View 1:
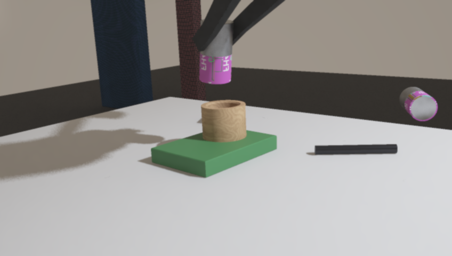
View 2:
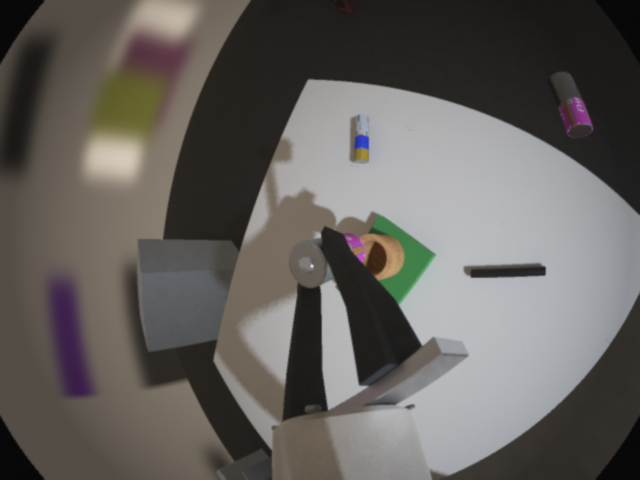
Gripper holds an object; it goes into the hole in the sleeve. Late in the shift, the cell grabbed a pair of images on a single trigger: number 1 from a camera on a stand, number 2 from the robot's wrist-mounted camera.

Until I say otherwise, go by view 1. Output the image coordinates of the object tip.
(215, 79)
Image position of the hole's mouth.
(223, 104)
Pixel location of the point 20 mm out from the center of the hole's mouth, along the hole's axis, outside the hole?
(222, 85)
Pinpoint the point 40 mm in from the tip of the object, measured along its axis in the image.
(216, 41)
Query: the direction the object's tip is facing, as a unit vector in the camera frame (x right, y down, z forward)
[-0.04, 0.92, 0.38]
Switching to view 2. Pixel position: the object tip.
(348, 251)
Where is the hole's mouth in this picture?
(369, 257)
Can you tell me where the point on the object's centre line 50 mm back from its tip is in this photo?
(315, 261)
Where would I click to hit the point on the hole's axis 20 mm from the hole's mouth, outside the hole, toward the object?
(359, 258)
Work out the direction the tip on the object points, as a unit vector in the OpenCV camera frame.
[0.57, -0.11, 0.81]
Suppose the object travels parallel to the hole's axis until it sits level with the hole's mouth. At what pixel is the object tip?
(362, 250)
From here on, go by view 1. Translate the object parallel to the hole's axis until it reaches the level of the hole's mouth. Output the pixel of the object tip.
(216, 103)
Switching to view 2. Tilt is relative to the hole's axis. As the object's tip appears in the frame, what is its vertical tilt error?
Tip tilted up
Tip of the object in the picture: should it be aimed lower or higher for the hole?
lower
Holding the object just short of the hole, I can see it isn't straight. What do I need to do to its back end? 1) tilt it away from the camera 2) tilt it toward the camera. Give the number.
1
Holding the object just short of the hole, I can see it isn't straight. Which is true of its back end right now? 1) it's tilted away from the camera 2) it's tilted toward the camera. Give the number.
2
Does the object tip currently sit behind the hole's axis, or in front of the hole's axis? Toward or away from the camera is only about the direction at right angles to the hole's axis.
behind
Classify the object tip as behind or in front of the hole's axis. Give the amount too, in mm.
behind, 7.6 mm
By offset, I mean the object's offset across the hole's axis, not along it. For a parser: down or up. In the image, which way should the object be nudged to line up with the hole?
down
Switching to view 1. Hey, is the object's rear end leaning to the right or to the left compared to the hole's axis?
right
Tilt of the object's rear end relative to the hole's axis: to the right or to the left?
right
